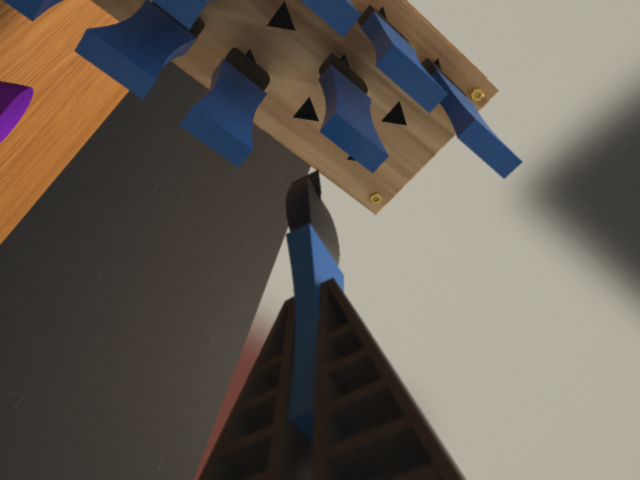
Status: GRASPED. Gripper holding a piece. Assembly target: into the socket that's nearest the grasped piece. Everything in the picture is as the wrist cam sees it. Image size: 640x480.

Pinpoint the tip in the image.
(309, 182)

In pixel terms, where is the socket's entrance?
(307, 111)

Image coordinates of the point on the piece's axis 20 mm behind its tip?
(313, 227)

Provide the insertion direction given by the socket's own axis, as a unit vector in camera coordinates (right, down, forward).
[-0.01, -0.52, 0.86]

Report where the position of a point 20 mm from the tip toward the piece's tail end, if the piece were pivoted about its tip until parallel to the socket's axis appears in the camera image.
(308, 221)

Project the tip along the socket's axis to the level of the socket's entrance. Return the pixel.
(310, 115)

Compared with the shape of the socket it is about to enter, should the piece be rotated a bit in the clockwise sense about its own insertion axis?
No

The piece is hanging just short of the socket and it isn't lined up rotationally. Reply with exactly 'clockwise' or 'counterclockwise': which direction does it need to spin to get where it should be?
counterclockwise

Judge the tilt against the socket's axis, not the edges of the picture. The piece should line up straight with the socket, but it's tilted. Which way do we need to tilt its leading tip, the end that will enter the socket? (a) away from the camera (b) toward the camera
a

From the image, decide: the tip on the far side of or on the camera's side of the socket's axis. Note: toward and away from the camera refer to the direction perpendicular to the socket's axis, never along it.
far side

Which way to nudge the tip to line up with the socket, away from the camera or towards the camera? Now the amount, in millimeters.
1 mm towards

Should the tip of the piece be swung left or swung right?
It should be swung right.

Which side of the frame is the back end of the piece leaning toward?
Right

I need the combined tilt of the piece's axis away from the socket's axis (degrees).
6
